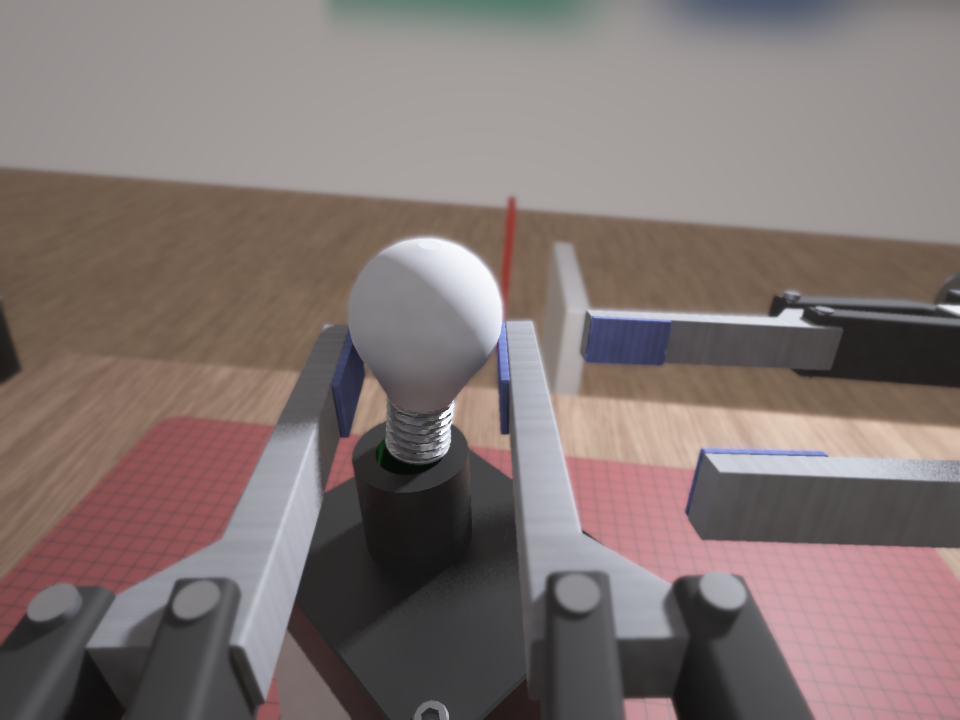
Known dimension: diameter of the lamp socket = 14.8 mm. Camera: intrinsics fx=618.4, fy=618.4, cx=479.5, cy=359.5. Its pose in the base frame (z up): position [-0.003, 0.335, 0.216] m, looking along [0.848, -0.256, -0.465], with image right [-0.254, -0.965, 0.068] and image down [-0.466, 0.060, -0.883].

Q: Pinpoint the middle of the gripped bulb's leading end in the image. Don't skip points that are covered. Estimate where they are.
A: (417, 444)

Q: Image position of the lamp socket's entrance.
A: (410, 450)

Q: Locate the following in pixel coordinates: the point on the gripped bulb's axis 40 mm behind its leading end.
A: (428, 271)

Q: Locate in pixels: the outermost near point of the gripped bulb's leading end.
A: (420, 465)

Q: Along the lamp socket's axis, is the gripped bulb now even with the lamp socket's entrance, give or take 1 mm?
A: Yes

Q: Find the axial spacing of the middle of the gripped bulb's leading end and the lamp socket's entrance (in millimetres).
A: 0.9 mm

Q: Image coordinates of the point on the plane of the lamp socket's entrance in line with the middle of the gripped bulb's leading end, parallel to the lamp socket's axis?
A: (418, 447)

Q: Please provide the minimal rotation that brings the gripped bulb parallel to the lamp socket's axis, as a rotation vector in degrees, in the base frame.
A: [-7, 2, -1]

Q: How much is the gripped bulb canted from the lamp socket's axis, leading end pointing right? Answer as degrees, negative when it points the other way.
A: -7

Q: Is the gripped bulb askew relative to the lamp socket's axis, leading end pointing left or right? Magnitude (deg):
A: Left, 7°

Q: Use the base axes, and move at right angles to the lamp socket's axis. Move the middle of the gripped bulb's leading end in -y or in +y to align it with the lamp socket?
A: +y

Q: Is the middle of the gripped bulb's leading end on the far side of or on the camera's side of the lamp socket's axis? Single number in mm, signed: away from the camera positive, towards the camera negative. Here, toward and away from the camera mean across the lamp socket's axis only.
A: 0.7

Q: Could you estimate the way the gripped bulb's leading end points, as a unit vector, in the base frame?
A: [0.08, 0.01, -1.00]
